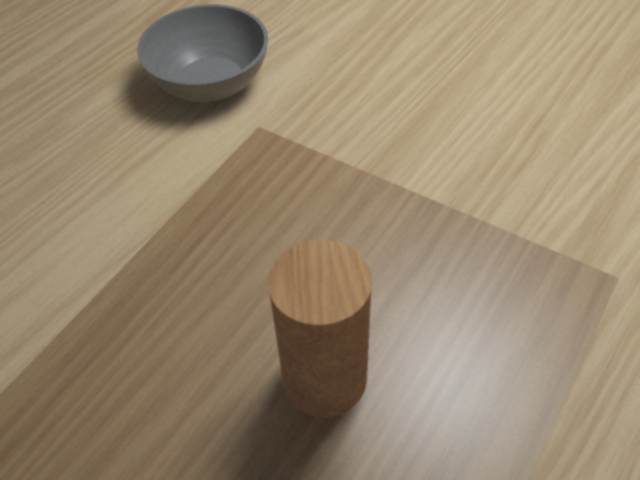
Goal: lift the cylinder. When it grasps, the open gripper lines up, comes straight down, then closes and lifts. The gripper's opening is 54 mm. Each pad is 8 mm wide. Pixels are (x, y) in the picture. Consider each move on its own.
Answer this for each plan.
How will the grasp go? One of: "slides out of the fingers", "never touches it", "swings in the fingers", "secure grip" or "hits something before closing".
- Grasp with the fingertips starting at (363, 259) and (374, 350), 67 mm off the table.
slides out of the fingers
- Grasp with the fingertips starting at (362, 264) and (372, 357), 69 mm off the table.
slides out of the fingers
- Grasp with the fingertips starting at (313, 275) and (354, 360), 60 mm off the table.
secure grip
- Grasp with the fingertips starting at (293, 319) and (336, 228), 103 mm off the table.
never touches it
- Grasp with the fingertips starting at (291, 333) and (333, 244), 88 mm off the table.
secure grip
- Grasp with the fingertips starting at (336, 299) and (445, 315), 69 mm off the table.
hits something before closing
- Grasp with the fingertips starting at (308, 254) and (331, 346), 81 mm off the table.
secure grip
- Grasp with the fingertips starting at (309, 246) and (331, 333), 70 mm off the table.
hits something before closing
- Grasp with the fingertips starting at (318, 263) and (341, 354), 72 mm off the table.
secure grip
